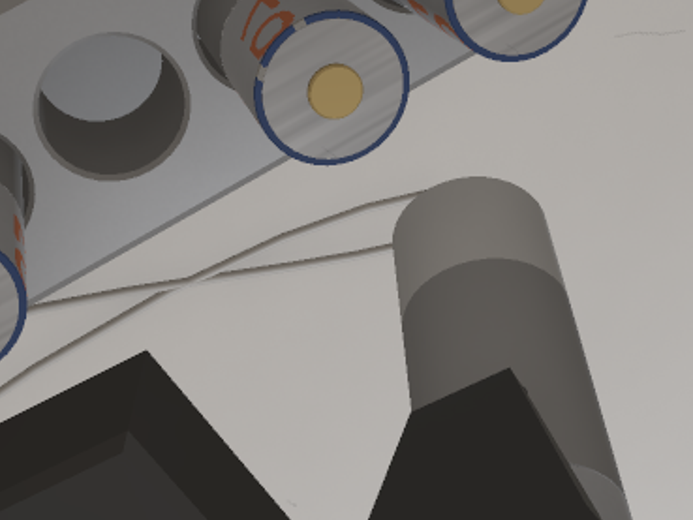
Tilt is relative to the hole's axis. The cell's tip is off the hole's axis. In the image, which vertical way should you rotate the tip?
Down

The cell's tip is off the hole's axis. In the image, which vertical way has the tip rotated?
Up

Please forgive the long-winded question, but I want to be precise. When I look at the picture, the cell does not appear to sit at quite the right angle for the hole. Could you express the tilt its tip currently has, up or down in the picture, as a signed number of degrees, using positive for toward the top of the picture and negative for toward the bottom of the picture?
+17.2°

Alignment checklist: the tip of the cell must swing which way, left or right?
left

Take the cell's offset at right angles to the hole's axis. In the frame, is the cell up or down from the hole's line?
It's down from the line in the frame.

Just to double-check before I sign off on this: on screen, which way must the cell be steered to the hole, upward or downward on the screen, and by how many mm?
Upward, 8.6 mm

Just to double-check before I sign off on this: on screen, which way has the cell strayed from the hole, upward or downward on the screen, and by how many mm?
Downward, 8.6 mm

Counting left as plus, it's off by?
-43.4 mm
